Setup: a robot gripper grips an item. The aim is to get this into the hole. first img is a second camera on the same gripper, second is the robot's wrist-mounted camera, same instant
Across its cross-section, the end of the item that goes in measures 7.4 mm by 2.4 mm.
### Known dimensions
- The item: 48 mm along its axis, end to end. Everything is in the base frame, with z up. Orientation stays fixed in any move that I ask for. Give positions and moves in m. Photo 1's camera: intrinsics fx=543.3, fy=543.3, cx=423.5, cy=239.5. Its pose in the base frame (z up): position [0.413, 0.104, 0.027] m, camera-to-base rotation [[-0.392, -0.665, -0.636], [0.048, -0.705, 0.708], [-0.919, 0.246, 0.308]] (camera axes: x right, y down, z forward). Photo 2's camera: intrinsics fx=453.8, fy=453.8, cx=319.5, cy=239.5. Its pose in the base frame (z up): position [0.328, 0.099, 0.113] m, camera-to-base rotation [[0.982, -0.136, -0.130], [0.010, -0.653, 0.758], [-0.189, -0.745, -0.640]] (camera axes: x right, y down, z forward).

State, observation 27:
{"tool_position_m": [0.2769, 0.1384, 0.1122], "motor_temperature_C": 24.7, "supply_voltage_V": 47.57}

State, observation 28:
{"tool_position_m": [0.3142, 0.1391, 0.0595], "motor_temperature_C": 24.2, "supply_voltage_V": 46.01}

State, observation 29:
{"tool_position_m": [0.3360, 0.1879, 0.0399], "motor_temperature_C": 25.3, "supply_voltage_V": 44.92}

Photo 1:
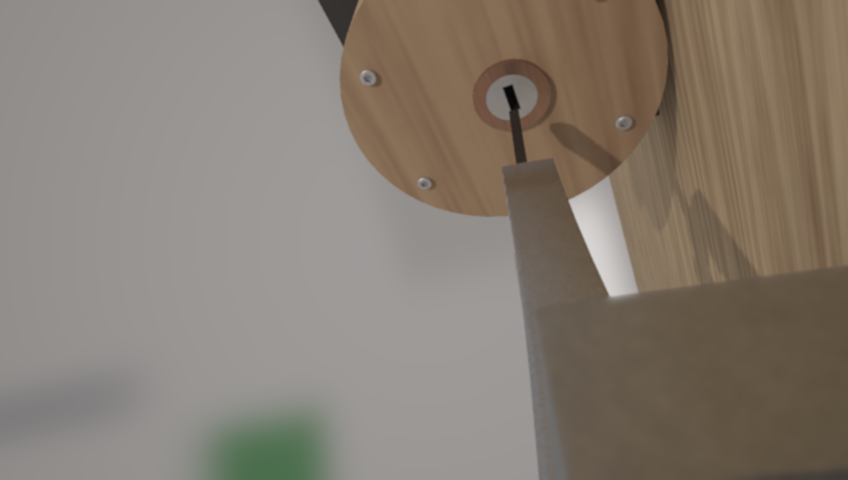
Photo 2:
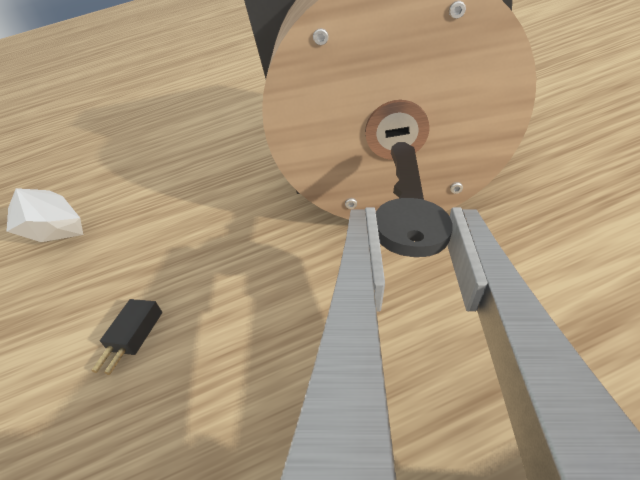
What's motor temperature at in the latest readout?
25.3 C
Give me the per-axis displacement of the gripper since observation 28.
[0.0218, 0.0488, -0.0196]
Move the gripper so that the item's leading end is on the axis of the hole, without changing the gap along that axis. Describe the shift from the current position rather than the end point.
[-0.0001, 0.0000, 0.0000]
